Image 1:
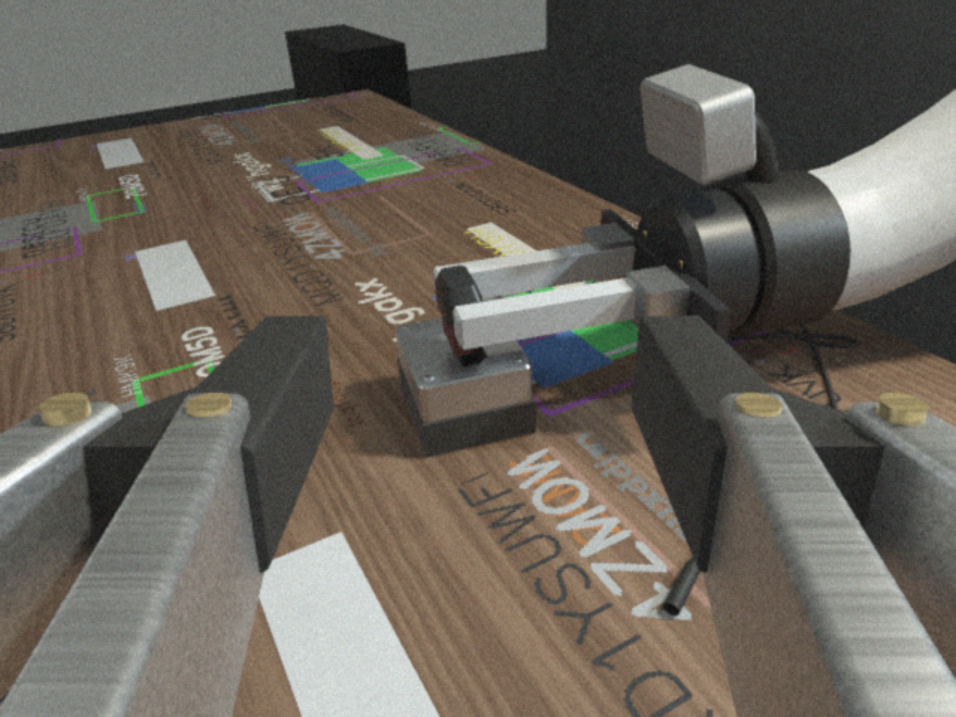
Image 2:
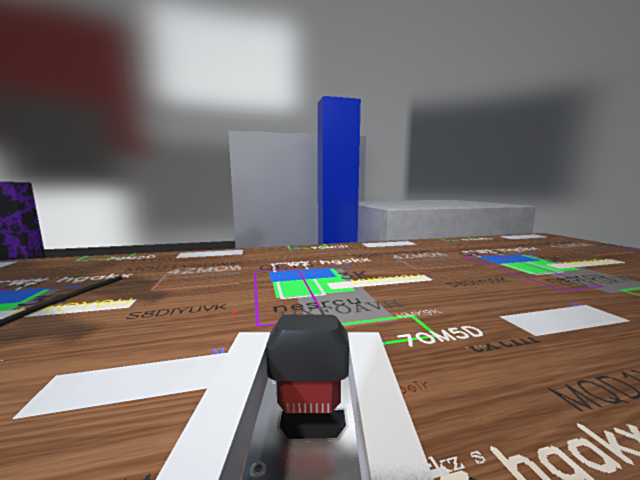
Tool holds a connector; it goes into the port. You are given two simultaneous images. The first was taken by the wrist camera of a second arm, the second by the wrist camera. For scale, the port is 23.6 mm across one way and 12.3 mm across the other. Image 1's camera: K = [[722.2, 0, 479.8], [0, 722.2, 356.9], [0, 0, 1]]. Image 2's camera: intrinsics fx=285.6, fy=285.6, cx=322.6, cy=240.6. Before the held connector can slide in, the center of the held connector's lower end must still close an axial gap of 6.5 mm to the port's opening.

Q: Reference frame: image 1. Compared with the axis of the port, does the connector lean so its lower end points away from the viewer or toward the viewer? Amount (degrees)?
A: 0 degrees
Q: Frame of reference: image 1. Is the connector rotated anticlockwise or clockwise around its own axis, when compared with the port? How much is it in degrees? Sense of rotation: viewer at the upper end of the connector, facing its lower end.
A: 1 degree clockwise
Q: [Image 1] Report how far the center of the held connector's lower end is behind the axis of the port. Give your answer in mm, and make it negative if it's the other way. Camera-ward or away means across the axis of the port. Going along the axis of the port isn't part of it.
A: -2.1
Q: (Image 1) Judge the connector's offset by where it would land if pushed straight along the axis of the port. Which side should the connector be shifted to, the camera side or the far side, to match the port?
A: The far side, 2.1 mm.
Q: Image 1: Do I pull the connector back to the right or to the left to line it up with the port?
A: right
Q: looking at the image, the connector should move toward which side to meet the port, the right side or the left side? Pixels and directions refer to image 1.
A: the right side
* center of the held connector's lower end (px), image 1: [461, 340]
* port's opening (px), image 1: [469, 350]
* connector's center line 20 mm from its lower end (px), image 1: [458, 300]
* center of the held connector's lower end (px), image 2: [309, 400]
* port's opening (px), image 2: [312, 423]
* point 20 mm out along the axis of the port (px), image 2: [312, 373]
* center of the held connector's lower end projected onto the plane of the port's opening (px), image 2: [309, 416]
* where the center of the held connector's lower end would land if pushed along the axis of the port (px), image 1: [462, 353]
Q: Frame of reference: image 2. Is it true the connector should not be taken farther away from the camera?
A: Yes
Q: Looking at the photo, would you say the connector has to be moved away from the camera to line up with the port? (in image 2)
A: No
